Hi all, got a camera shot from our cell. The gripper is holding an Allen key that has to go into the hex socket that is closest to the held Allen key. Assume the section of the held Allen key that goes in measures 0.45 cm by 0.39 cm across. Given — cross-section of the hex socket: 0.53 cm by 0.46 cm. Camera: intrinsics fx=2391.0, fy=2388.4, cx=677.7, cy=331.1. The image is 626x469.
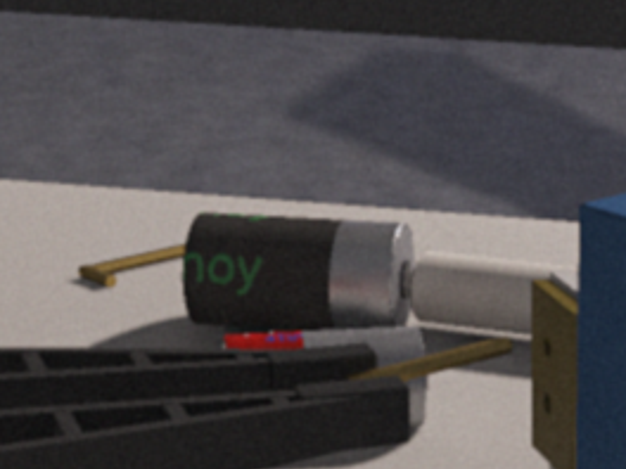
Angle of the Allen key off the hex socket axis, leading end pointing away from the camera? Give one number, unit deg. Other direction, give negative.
-3
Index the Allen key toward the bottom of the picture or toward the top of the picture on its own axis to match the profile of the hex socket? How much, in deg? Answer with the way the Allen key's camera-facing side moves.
Hard to tell from this view: probably between 19° up and 39° down. I'd look again from closer, or from another side.
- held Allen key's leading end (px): (510, 344)
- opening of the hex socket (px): (547, 346)
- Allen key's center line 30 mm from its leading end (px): (387, 375)
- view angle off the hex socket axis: 70°
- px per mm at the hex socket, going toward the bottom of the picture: 4.3
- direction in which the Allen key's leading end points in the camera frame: [0.91, -0.24, 0.34]
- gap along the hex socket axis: 8.4 mm
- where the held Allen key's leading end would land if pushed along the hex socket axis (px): (543, 340)
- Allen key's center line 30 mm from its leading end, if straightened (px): (386, 358)
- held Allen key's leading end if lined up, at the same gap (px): (513, 350)
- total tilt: 8°
